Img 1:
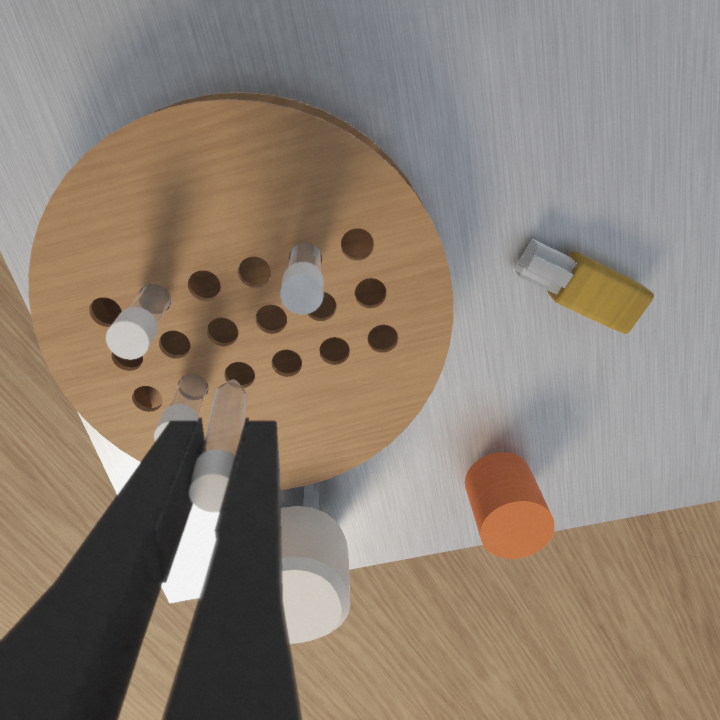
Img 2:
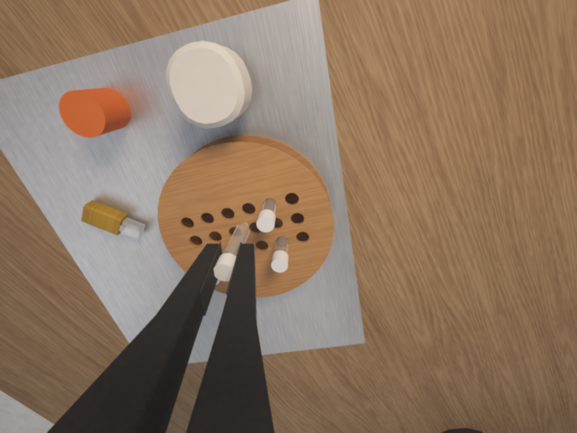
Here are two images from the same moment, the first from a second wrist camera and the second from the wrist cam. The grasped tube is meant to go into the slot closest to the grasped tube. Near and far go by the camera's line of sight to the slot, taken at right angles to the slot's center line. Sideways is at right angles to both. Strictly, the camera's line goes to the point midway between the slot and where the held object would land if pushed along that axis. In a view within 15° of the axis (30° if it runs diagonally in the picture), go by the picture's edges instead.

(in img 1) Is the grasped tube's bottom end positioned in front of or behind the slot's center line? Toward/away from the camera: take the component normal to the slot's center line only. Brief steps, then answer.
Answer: Img 1: tip at (233, 382), slot at (239, 375)
Img 2: tip at (245, 223), slot at (248, 209)
Let g be the gap along the axis, d the offset away from img 1's camera, and s the offset to the right in img 1
s ≈ -1.3 mm
In img 1 it looks 2.5 mm out along the axis: 0.49 g + 0.87 d + 0.01 s = 2.5
In img 2 it looks 9.4 mm out along the axis: 0.46 g - 0.89 d + 0.06 s = 9.4
Solving: g = 12.5 mm, d = -4.2 mm
=> In front
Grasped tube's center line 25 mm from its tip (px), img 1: (225, 429)
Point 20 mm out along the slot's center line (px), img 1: (231, 408)
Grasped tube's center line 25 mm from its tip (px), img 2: (236, 244)
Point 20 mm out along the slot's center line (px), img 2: (243, 223)
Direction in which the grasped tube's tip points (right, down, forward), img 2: [0.08, -0.45, 0.89]
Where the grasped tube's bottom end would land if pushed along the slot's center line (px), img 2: (248, 214)
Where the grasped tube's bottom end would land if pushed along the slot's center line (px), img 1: (238, 362)
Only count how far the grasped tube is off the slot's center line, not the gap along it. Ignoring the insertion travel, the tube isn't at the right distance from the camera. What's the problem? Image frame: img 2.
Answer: It's too far from the camera.
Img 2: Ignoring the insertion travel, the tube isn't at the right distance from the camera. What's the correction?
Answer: Bring it closer to the camera.
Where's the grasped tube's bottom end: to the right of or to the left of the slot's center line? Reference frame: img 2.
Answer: Right
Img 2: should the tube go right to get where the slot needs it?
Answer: no
